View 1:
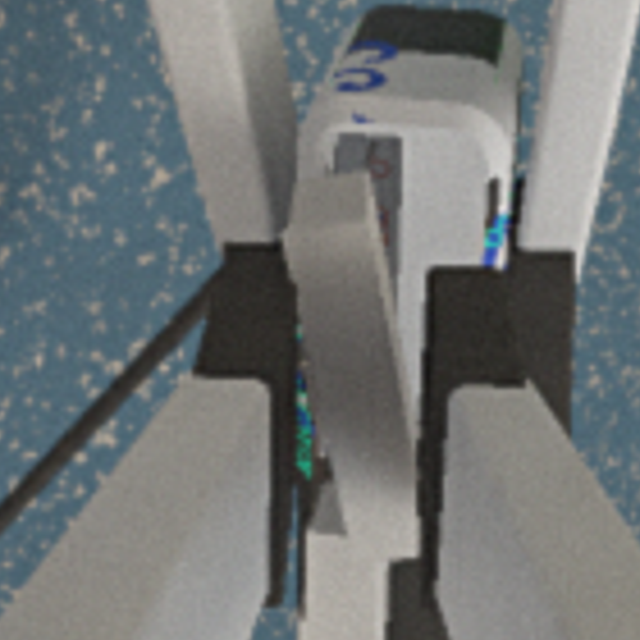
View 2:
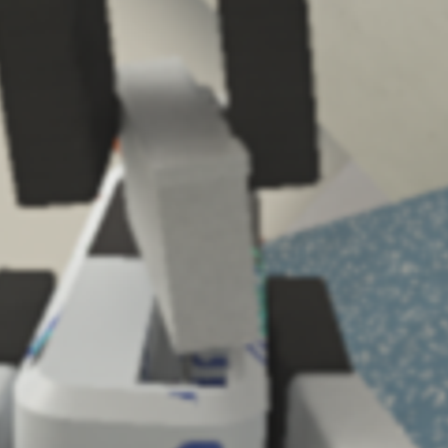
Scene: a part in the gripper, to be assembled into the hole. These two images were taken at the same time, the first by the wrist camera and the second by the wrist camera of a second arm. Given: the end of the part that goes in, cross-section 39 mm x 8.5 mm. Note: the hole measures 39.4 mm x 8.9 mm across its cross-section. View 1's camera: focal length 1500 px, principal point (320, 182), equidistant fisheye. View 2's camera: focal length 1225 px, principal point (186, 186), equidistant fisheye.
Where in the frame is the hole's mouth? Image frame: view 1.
(361, 285)
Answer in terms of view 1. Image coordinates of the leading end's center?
(362, 328)
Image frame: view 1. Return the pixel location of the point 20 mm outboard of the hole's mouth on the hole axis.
(334, 370)
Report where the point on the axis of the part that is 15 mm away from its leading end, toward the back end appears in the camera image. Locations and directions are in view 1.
(361, 383)
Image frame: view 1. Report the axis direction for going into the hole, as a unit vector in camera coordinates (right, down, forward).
[0.17, -0.40, 0.90]
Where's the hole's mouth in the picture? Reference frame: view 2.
(190, 314)
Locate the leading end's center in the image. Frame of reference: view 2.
(186, 272)
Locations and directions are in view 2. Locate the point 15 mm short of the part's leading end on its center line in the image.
(172, 147)
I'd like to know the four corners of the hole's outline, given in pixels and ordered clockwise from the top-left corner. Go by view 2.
(162, 257), (233, 261), (227, 388), (134, 383)
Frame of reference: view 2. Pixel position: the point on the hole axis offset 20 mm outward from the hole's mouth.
(197, 138)
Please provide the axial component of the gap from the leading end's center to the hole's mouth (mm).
3.5 mm
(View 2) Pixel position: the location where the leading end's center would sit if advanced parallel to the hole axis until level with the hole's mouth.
(185, 302)
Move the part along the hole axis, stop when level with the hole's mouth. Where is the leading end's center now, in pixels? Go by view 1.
(367, 314)
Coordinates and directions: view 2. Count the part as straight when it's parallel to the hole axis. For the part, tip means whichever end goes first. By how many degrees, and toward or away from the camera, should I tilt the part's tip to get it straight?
6 degrees, toward the camera.
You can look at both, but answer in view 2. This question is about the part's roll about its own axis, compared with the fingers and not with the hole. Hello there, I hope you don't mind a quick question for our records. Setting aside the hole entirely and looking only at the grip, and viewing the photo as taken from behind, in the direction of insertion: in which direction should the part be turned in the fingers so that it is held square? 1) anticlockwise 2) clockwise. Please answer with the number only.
2
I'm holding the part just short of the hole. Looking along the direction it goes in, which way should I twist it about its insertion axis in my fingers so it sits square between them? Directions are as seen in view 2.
Clockwise
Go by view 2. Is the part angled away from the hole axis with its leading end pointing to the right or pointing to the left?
Right
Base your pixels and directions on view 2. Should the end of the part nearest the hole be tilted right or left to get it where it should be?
left
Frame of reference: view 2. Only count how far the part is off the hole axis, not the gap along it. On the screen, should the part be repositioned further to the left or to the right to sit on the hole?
It should be repositioned further to the right.
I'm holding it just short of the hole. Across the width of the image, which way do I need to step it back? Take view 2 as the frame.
To the right.
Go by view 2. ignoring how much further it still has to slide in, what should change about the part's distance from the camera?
make it closer
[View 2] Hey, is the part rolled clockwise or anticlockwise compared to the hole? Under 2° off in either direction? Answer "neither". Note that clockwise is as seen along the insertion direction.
Anticlockwise
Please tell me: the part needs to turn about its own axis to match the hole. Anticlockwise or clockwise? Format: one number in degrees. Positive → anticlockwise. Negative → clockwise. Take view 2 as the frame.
-12
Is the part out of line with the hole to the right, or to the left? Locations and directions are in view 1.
right
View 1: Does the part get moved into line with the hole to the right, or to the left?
left
